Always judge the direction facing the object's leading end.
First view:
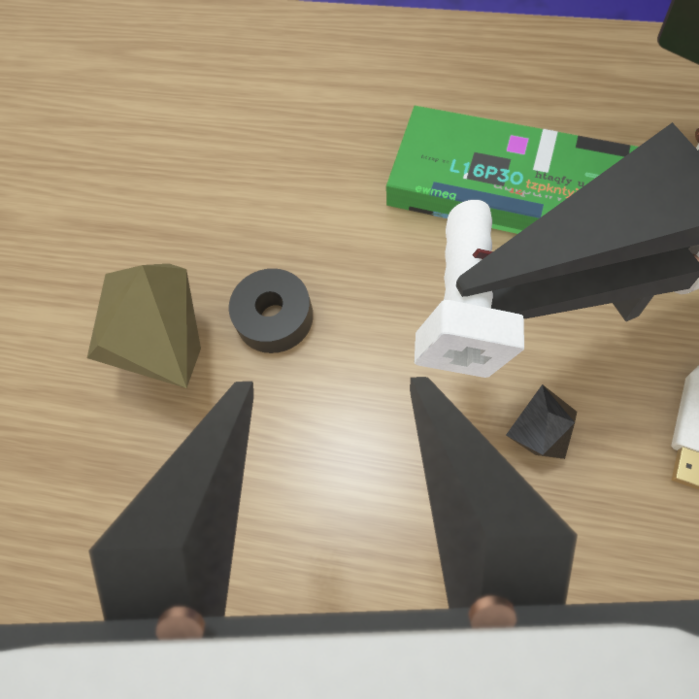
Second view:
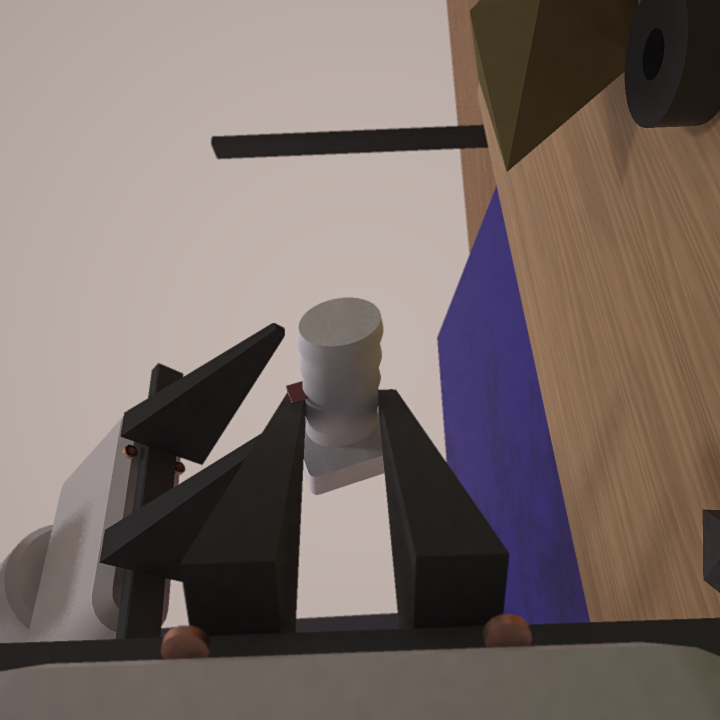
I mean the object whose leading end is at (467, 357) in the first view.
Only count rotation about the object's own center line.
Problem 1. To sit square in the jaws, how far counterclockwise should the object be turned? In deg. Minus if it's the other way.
18

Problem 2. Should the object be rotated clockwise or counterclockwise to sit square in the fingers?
Counterclockwise
